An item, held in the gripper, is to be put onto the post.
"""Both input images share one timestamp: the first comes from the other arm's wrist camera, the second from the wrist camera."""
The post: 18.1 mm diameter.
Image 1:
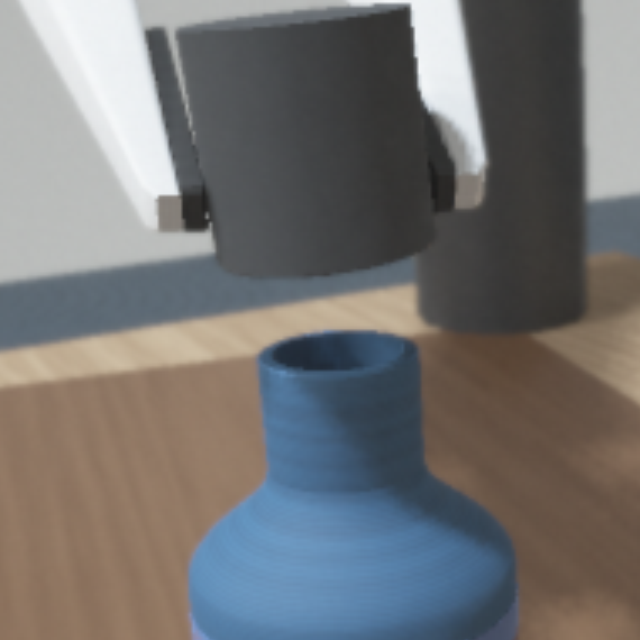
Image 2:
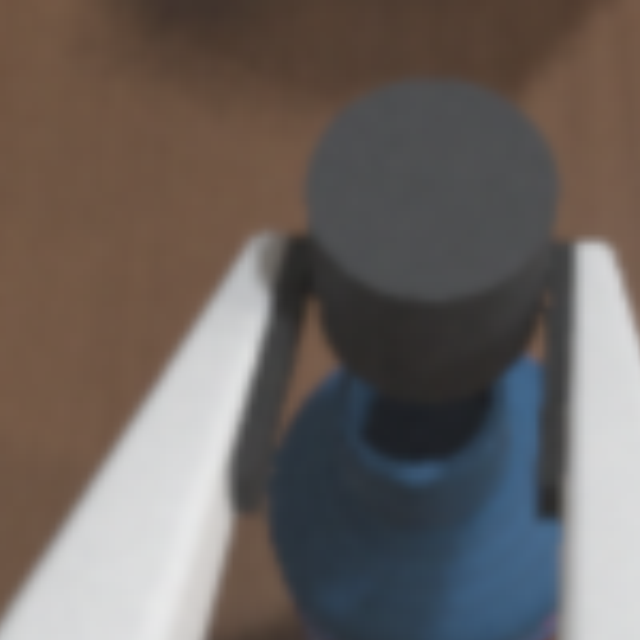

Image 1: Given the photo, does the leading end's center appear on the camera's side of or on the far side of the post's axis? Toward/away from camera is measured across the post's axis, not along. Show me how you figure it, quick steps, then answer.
Image 1: leading end at (327, 249), post at (338, 350)
Image 2: leading end at (430, 296), post at (421, 397)
Let g be the gap along the axis, d the offset away from image 1's camera, and s the offset to the right in image 1
s ≈ -0.4 mm
In image 1 it looks 10.4 mm out along the axis: 0.96 g + 0.28 d = 10.4
In image 2 it looks 9.5 mm out along the axis: 0.4 g - 0.84 d + 0.36 s = 9.5
Solving: g = 12.5 mm, d = -5.6 mm
Answer: Camera's side
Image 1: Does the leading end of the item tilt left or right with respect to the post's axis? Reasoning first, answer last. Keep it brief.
Leading end at (327, 249)
20 mm back along its center line: (297, 43)
If it were straight, that would be at (312, 42)
The difference has a component of 14.8 px left
At about 10.45 px/mm, that's 14.8 / 10.45 = 1.4 mm
Its tail end leans asin(1.4 / 20) = 4° that way, so its leading end points right
Answer: Right
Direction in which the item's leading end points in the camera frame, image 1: [0.09, 0.90, 0.43]
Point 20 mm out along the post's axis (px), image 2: (407, 311)
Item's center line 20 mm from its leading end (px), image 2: (432, 198)
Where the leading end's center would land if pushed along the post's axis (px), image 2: (437, 349)
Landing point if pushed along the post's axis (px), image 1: (336, 365)
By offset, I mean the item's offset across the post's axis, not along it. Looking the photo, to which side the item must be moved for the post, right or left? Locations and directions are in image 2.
Left
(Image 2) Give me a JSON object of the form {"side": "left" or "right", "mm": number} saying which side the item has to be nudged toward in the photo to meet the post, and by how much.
{"side": "left", "mm": 2.4}
